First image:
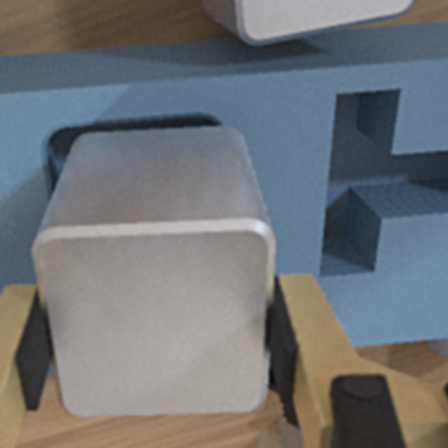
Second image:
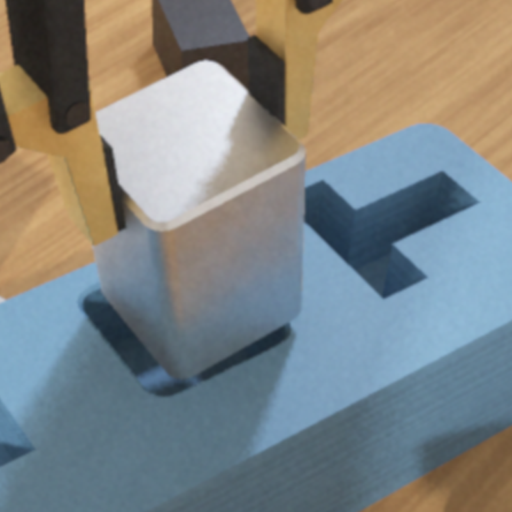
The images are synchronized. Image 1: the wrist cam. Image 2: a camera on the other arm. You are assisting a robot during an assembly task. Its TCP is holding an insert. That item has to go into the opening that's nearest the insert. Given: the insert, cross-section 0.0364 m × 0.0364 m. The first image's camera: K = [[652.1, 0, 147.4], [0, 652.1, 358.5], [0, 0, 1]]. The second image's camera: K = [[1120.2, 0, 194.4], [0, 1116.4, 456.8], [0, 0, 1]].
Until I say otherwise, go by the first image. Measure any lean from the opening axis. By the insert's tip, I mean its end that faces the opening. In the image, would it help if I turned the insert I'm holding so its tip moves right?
No

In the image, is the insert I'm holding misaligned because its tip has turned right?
Yes

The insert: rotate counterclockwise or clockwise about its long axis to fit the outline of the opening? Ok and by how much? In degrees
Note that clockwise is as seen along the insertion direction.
0°

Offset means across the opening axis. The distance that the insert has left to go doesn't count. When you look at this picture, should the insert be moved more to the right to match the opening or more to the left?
left

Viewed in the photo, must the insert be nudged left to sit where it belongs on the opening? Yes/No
Yes
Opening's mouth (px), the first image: (138, 208)
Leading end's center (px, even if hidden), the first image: (160, 211)
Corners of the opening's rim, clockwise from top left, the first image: (42, 129), (221, 115), (221, 276), (65, 290)
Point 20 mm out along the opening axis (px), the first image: (145, 244)
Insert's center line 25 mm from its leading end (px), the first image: (159, 261)
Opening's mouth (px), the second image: (183, 314)
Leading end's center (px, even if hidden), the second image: (200, 300)
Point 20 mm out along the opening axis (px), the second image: (183, 252)
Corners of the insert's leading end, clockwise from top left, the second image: (102, 288), (220, 225), (302, 312), (178, 382)
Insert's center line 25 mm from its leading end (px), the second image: (193, 226)
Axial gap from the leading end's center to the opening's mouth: 0.0023 m
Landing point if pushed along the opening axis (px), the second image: (200, 307)
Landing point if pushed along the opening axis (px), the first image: (159, 207)
